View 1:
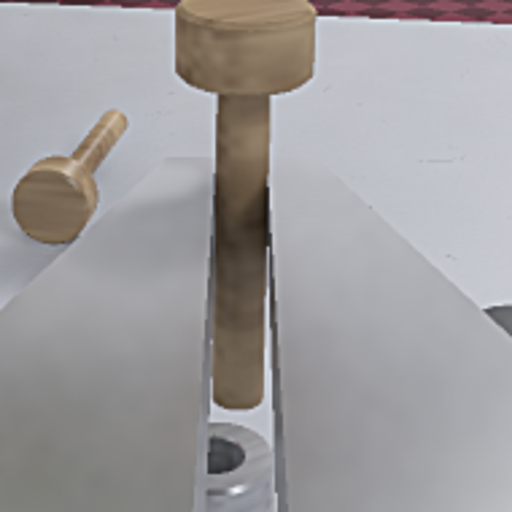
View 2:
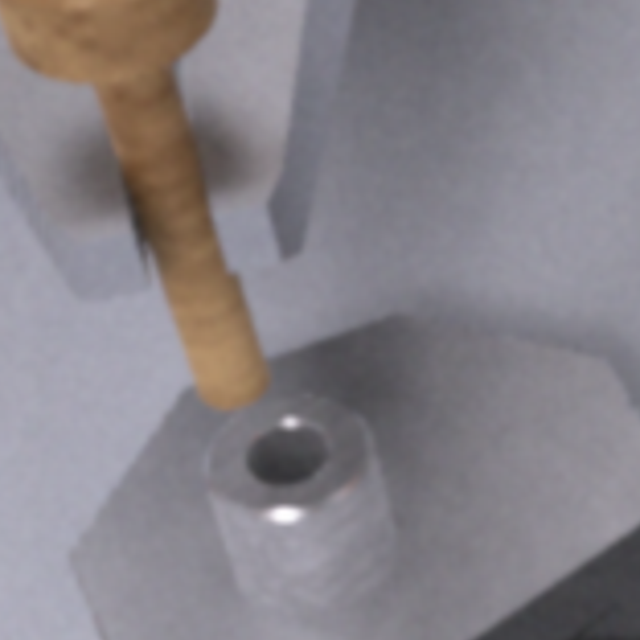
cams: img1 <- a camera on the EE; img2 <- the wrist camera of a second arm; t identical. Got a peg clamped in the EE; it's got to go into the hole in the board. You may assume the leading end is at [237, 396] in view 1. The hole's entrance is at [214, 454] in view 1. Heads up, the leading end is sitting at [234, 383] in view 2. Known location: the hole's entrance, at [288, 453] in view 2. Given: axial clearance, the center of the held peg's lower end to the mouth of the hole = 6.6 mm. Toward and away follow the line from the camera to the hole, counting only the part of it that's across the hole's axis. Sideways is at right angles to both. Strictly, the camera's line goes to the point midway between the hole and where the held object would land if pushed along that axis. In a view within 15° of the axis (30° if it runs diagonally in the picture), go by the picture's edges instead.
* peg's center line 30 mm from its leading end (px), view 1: [244, 84]
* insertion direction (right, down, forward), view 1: [0.00, 0.98, 0.21]
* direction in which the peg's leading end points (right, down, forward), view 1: [-0.02, 0.98, 0.22]
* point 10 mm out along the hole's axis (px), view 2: [259, 351]
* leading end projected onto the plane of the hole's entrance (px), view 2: [253, 449]
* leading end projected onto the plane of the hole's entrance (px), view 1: [237, 461]
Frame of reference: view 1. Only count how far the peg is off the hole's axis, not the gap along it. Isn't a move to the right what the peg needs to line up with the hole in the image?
No
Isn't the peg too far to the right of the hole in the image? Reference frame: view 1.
Yes
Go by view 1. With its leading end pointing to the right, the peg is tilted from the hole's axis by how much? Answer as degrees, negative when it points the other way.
-1
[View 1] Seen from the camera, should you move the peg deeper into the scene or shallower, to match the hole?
Deeper
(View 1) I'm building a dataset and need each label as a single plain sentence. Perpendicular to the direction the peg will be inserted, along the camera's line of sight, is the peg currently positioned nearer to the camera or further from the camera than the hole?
It is positioned nearer to the camera.
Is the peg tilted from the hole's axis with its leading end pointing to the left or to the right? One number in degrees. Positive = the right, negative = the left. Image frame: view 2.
1
